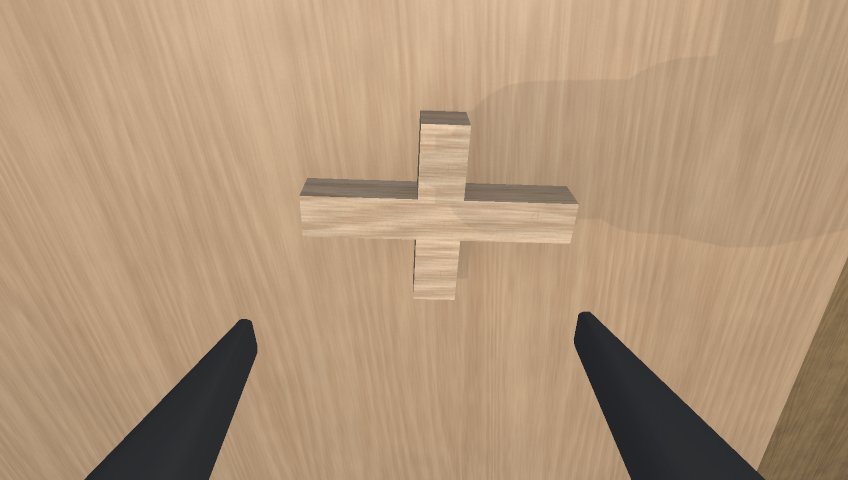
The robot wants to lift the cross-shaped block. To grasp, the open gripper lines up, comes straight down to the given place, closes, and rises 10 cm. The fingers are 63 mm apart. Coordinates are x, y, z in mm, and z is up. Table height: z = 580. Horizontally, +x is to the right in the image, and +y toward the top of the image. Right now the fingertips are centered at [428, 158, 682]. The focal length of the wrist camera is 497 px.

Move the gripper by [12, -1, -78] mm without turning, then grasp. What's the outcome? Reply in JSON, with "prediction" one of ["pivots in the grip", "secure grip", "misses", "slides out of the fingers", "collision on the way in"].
{"prediction": "misses"}

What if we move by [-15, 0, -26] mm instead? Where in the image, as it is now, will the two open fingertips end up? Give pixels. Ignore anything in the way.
[221, 263] and [484, 258]

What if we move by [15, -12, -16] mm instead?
[344, 326] and [610, 320]
